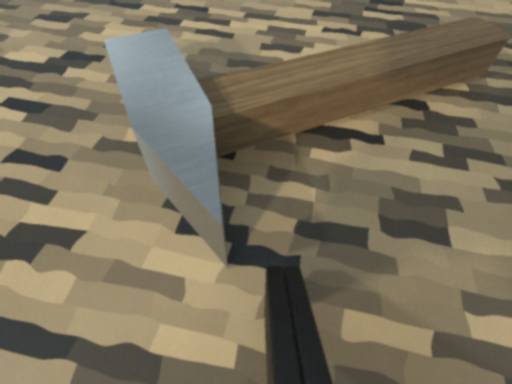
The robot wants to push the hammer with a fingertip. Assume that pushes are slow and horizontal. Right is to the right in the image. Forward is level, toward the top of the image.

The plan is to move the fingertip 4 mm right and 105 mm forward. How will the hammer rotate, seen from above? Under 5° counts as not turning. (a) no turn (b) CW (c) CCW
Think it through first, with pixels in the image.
The push goes from (281, 290) to (279, 91).
In the image, it goes mostly up.
The center of mass is at (189, 112). Projected to the push's height, it's at (191, 124).
The push's line passes right of the center of mass.
Pushing up, right of the center of mass, turns it counterclockwise.
Answer: c

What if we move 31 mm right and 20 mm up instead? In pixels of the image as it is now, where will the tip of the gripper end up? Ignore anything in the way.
(405, 265)

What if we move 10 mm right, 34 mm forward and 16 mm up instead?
(308, 175)
